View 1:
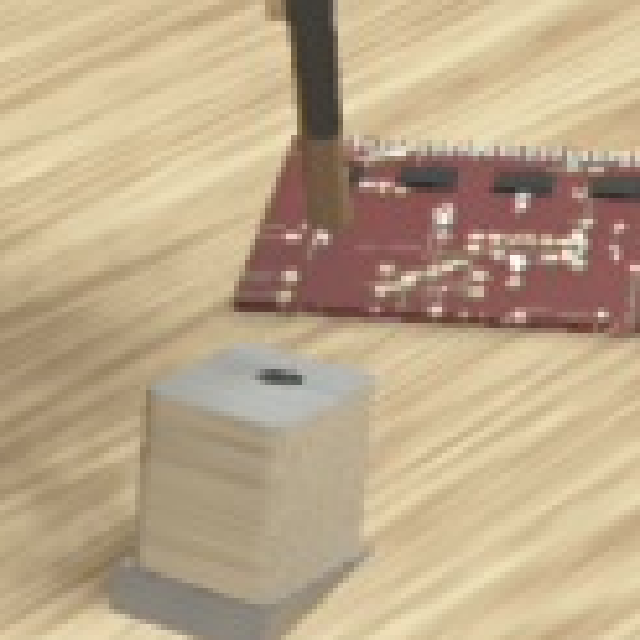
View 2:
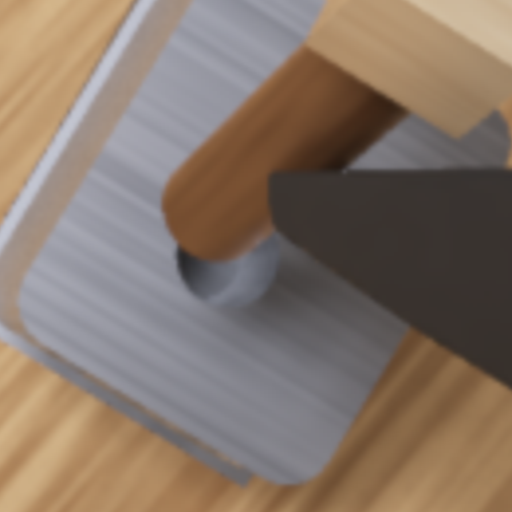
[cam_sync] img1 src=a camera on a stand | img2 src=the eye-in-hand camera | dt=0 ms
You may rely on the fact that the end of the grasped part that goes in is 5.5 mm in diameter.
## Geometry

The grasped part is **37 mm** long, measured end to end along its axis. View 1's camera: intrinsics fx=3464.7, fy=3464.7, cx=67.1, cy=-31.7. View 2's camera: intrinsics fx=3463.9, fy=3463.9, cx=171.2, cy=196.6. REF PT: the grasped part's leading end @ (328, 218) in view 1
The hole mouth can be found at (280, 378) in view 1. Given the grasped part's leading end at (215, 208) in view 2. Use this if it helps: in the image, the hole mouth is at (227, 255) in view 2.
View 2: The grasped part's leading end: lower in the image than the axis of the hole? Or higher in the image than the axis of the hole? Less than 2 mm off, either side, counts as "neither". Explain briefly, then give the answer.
Tip at (215, 208), hole at (227, 255)
Gap along the axis ≈ 20.9 mm
Pushed straight in, it lands at (157, 207)
Its miss has a component of 48.1 px up in the image
Scale that way ≈ 18.23 px/mm
Offset = 48.1 / 18.23 = 2.6 mm
Final answer: higher
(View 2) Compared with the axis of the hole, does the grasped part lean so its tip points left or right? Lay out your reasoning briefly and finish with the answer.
Tip at (215, 208)
20 mm back along its center line: (352, 81)
If it were straight, that would be at (284, 209)
The difference has a component of 71.6 px right
At about 22.74 px/mm, that's 71.6 / 22.74 = 3.1 mm
Its rear end leans asin(3.1 / 20) = 9° that way, so its tip points left
Final answer: left
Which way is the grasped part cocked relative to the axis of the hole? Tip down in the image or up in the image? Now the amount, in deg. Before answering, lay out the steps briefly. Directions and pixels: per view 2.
Tip at (215, 208)
20 mm back along its center line: (352, 81)
If it were straight, that would be at (284, 209)
The difference has a component of 128.5 px up in the image
At about 23.1 px/mm, that's 128.5 / 23.1 = 5.6 mm
Its rear end leans asin(5.6 / 20) = 16° that way, so its tip points down in the image
Final answer: down, 16°
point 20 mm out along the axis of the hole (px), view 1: (293, 217)
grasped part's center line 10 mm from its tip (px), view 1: (322, 146)
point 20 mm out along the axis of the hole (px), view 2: (290, 261)
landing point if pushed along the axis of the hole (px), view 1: (313, 387)
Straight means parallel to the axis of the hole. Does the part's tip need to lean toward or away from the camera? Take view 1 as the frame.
It needs to lean toward the camera.
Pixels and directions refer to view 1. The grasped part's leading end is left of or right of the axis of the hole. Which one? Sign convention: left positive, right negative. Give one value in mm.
-4.0
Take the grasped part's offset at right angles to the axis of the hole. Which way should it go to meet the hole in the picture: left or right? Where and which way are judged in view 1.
Left
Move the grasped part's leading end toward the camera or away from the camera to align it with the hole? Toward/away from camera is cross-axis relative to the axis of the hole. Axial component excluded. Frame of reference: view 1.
away
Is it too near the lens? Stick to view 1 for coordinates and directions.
Yes
